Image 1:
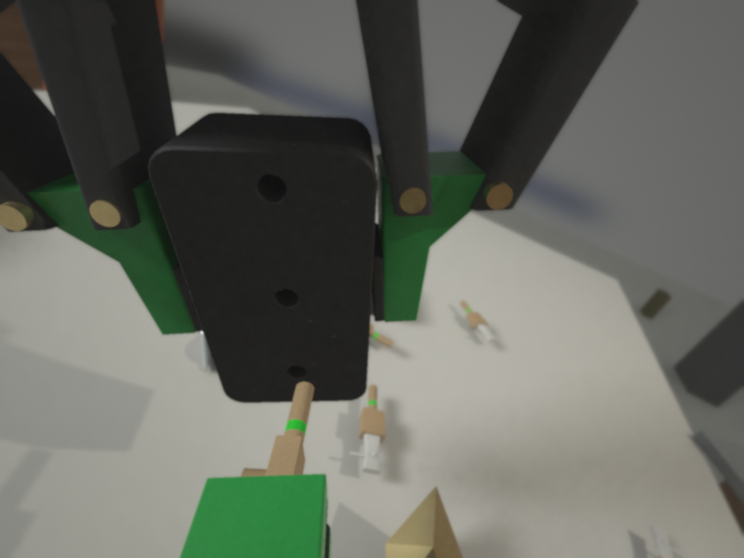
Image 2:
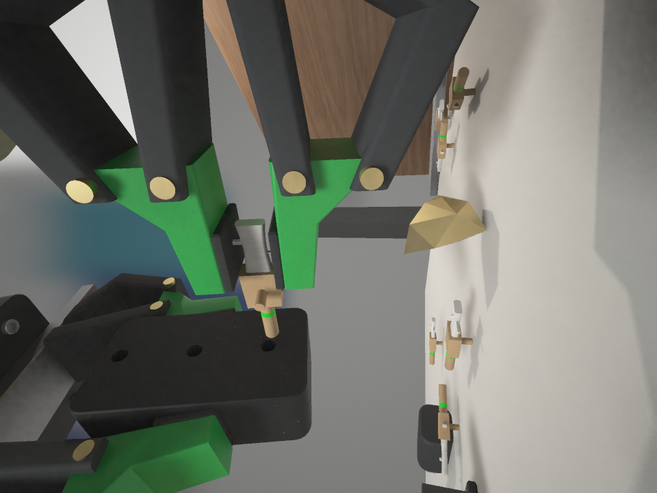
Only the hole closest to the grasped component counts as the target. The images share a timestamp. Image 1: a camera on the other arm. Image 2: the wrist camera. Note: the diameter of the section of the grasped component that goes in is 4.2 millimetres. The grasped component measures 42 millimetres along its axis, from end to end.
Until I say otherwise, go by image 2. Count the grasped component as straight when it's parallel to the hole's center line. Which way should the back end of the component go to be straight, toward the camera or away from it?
Away from the camera, by 5°.
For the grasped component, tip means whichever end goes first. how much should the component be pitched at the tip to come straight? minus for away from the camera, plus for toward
+5°
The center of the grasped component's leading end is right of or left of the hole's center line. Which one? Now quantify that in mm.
1.9 mm right
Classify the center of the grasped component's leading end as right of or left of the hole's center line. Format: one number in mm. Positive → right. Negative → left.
1.9
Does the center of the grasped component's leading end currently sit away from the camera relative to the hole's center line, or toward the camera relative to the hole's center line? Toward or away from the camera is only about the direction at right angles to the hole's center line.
Away
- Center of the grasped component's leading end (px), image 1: (305, 387)
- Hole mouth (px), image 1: (296, 372)
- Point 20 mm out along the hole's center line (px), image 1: (283, 456)
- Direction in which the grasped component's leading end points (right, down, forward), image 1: [0.03, -0.60, 0.80]
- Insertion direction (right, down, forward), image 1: [-0.06, -0.60, 0.80]
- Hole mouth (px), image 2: (268, 345)
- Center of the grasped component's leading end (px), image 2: (272, 332)
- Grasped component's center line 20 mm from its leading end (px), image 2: (263, 287)
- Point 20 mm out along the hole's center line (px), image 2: (259, 297)
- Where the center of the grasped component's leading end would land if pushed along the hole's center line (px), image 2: (273, 339)
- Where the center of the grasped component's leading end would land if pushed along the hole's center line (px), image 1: (306, 376)
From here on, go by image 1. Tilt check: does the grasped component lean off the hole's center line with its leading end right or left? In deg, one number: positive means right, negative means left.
5
